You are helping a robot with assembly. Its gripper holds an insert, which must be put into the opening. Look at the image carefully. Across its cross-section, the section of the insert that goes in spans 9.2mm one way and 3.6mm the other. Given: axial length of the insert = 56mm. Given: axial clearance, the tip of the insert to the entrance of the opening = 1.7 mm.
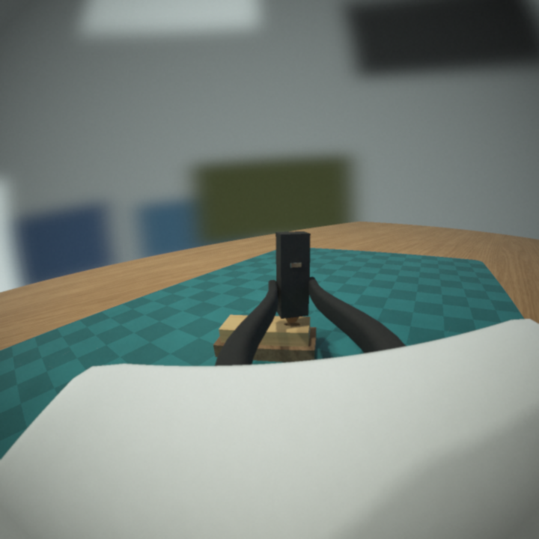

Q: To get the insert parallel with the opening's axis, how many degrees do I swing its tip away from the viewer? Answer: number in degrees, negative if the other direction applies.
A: 0

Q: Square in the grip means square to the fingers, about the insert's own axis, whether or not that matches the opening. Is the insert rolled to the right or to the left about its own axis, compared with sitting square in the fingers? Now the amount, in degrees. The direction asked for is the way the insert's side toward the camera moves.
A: Can't tell exactly from this view: somewhere between 6° right and 39° right. A closer look or another angle would help.

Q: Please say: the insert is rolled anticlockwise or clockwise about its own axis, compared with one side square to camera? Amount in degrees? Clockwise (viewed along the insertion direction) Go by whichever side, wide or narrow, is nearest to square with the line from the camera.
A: Hard to tell from this view: somewhere between 9° clockwise and 24° anticlockwise. I'd look again from closer, or from another side.

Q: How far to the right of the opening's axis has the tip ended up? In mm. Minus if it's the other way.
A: -0.1

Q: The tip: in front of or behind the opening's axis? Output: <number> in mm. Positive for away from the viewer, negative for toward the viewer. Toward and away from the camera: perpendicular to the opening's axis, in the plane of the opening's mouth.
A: -0.1

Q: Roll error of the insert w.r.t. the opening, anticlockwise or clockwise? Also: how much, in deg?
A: Can't tell exactly from this view: probably between 11° anticlockwise and 43° anticlockwise. A closer look or another angle would help.

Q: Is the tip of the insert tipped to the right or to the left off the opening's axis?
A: Left

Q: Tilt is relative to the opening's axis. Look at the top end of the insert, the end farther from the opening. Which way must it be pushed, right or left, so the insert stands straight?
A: Left

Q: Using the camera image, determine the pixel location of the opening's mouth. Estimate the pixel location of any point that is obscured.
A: [292, 324]

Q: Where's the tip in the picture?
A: [292, 321]

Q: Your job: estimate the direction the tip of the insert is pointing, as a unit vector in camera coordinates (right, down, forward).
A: [0.02, 0.97, 0.25]

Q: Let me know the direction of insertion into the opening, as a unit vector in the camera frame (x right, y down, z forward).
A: [0.07, 0.97, 0.25]

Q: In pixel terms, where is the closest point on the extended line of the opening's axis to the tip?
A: [292, 321]

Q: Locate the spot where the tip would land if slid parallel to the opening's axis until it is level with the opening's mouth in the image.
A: [292, 324]

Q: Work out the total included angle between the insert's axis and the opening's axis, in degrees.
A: 3°
